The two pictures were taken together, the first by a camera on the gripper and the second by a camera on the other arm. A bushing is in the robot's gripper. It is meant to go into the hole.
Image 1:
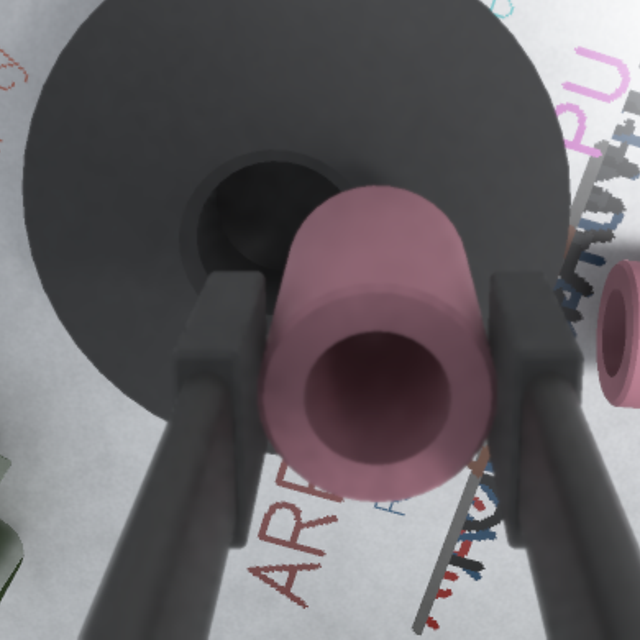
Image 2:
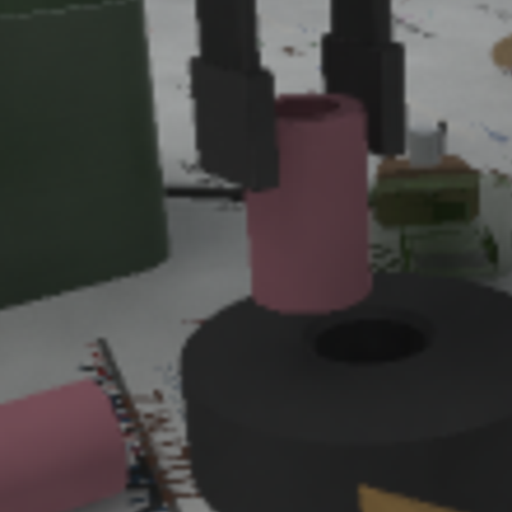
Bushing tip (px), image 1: (377, 272)
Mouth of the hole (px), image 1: (276, 244)
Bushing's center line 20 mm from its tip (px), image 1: (377, 343)
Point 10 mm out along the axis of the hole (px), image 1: (268, 271)
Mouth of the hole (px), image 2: (369, 333)
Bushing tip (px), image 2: (312, 288)
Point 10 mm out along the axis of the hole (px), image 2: (367, 282)
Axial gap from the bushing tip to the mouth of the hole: 12.8 mm
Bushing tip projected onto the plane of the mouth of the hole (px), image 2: (315, 355)
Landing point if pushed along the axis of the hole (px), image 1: (377, 238)
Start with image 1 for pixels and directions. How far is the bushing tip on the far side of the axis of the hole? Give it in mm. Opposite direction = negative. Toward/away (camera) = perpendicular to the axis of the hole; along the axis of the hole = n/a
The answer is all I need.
-2.9
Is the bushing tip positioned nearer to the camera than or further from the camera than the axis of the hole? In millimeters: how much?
2.9 mm nearer
